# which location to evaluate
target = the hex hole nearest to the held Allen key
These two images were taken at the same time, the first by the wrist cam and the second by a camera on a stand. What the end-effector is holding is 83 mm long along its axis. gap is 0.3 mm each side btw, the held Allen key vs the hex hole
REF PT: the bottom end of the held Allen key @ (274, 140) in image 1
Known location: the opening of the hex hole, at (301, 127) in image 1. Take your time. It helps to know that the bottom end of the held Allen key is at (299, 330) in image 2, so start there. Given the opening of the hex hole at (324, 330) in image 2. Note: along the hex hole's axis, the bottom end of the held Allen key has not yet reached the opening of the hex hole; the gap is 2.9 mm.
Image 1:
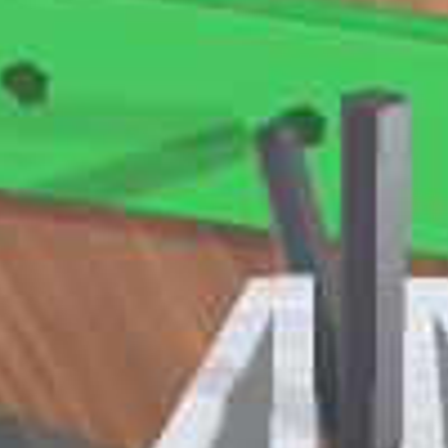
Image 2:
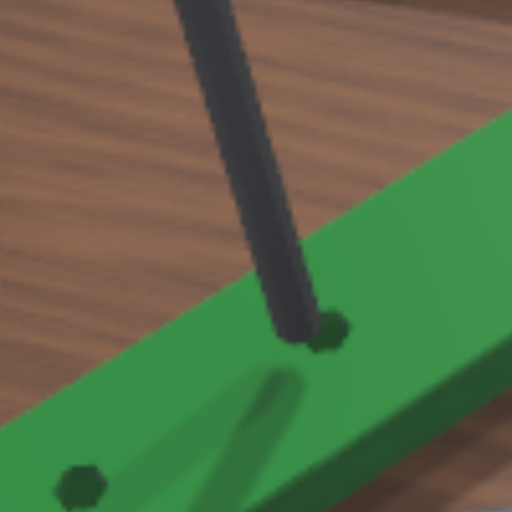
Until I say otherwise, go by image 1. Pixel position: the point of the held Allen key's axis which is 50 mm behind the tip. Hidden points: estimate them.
(325, 329)
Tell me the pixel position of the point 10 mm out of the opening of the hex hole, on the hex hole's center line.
(303, 176)
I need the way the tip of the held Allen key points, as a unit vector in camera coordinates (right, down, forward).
[-0.08, -0.40, 0.91]
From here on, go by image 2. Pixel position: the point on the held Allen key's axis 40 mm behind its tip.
(205, 12)
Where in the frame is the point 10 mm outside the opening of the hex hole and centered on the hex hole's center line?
(310, 271)
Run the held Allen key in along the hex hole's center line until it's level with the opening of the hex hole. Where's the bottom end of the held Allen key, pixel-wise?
(304, 347)
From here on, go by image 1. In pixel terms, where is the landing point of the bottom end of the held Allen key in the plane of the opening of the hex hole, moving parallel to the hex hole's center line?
(274, 126)
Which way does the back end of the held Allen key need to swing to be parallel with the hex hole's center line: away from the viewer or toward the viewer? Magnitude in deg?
Away, 10°
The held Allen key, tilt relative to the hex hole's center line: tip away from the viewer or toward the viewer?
Away
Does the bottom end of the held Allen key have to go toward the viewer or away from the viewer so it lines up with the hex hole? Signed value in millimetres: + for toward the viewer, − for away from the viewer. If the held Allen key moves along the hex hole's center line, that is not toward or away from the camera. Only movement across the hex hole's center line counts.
-0.2
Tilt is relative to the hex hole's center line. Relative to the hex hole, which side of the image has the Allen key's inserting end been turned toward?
Left
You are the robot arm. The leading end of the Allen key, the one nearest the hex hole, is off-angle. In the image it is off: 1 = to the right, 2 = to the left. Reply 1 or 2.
2
